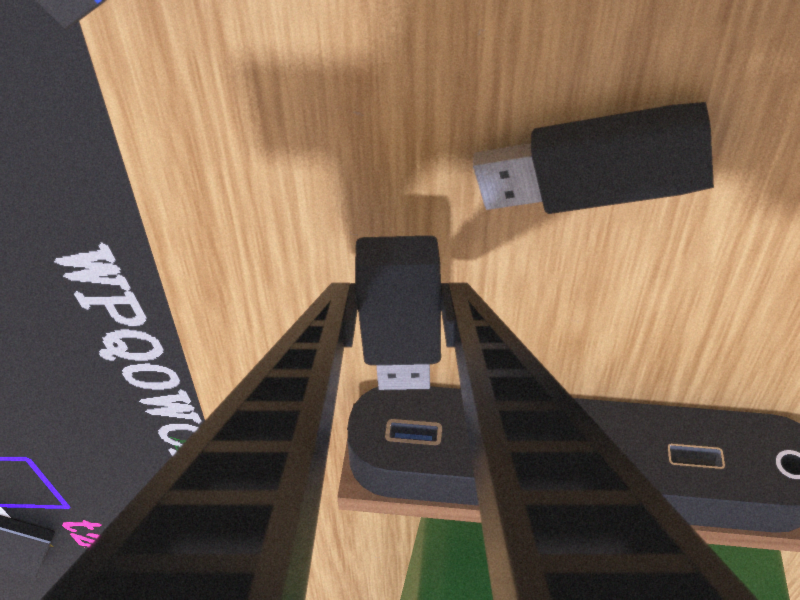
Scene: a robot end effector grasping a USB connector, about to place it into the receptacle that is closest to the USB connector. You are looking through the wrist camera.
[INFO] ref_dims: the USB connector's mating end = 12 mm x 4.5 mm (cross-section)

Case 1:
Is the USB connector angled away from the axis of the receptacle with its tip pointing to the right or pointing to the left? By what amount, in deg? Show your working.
Tip at (404, 381)
30 mm back along its center line: (399, 298)
If it were straight, that would be at (403, 295)
The difference has a component of 4.5 px to the left
At about 4.81 px/mm, that's 4.5 / 4.81 = 0.9 mm
Its tail end leans asin(0.9 / 30) = 2° that way, so its tip points to the right
Answer: right, 2°

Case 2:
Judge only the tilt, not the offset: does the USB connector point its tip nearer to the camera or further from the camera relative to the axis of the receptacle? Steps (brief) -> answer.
If it were straight, the USB connector would be seen about 37° from end-on
It's seen about 35° from end-on
Its tail end leans 37 - 35 = 2° nearer to the camera, so its tip points further from the camera
Answer: further

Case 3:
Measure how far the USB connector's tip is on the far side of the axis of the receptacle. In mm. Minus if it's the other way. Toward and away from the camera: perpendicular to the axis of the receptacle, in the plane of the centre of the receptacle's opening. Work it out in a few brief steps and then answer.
Tip at (404, 381), receptacle at (413, 432)
Gap along the axis ≈ 26.4 mm
Pushed straight in, it lands at (404, 443)
Its miss has a component of 11.5 px nearer to the camera
Scale that way ≈ 3.3 px/mm
Offset = 11.5 / 3.3 = 3.5 mm
Answer: -3.5

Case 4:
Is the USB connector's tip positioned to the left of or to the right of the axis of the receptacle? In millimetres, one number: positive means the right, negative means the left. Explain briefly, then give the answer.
Tip at (404, 381), receptacle at (413, 432)
Gap along the axis ≈ 26.4 mm
Pushed straight in, it lands at (404, 443)
Its miss has a component of 9.1 px to the left
Scale that way ≈ 3.89 px/mm
Offset = 9.1 / 3.89 = 2.3 mm
Answer: -2.3

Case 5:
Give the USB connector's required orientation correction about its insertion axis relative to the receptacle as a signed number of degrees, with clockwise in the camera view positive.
6°
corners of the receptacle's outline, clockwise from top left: (391, 422), (438, 426), (436, 441), (389, 437)
